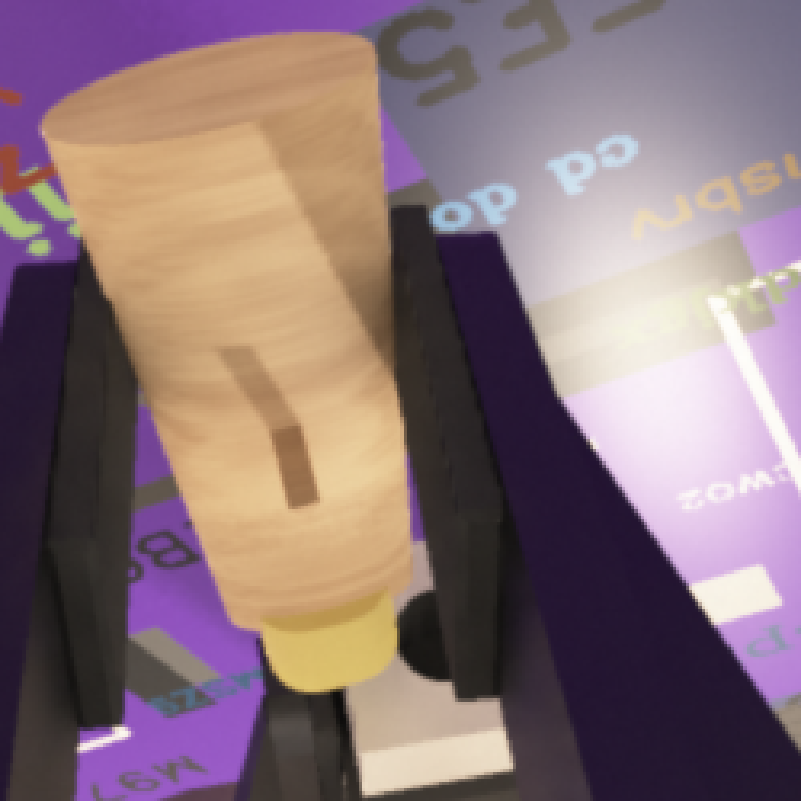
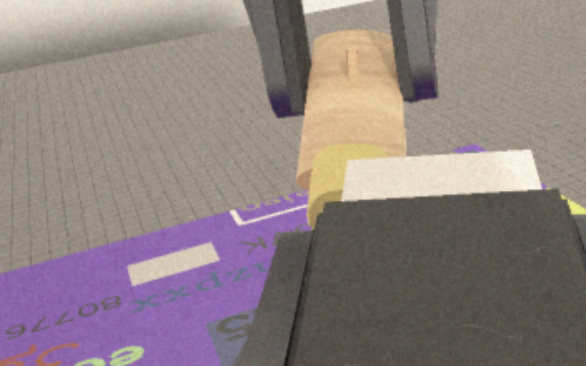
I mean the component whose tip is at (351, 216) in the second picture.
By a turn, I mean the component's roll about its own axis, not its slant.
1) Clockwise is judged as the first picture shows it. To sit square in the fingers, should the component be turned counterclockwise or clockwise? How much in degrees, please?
8.3° clockwise
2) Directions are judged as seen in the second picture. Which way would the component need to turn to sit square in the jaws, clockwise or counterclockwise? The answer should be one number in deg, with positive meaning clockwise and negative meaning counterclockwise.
-8.3
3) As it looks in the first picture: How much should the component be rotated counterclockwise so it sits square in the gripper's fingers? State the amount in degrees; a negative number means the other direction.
-8.3
